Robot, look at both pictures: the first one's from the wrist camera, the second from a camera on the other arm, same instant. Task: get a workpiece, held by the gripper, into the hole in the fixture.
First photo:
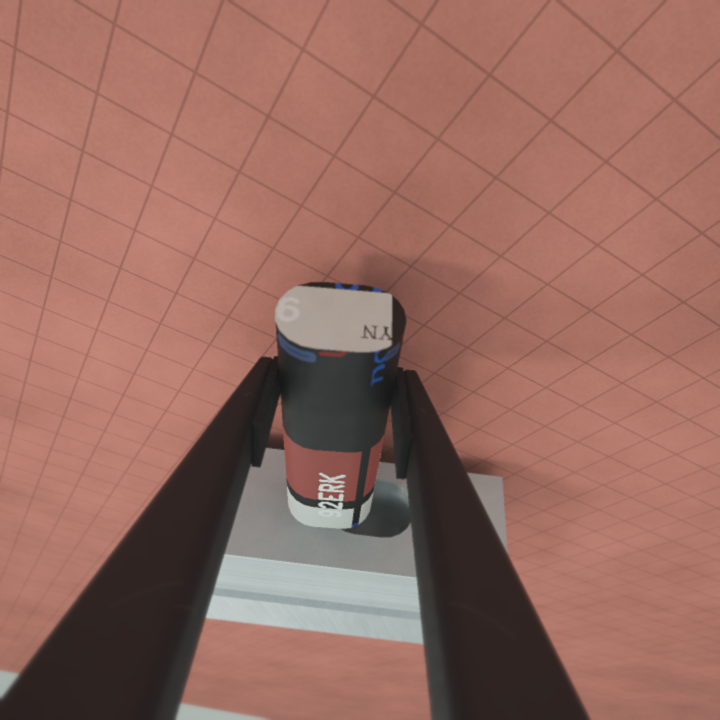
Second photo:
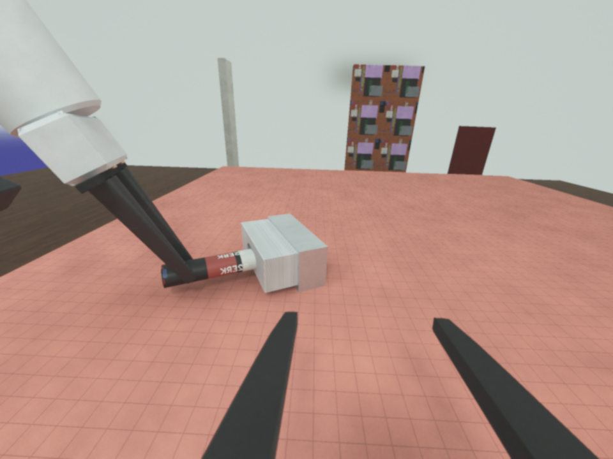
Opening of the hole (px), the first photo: [370, 506]
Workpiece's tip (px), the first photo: [329, 499]
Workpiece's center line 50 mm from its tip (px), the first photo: [334, 421]
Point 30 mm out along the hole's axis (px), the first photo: [380, 464]
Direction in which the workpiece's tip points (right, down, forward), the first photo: [-0.07, 0.62, 0.78]
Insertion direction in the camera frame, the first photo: [-0.08, 0.62, 0.78]
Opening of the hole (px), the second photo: [250, 252]
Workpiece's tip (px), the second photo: [252, 258]
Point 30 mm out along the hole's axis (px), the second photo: [224, 257]
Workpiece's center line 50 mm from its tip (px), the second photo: [207, 267]
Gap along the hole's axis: 0.4 mm
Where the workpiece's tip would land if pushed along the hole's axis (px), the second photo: [253, 258]
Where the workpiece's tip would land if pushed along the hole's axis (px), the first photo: [329, 500]
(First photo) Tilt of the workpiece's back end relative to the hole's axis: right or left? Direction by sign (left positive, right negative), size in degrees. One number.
1
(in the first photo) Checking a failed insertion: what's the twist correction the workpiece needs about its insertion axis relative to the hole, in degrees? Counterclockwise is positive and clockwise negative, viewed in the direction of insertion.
-3°
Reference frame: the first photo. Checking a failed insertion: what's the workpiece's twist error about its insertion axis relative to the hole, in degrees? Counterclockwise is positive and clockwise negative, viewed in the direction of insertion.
3°
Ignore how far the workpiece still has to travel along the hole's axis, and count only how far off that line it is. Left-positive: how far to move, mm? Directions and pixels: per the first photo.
-14.2 mm
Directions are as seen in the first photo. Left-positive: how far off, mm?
14.2 mm
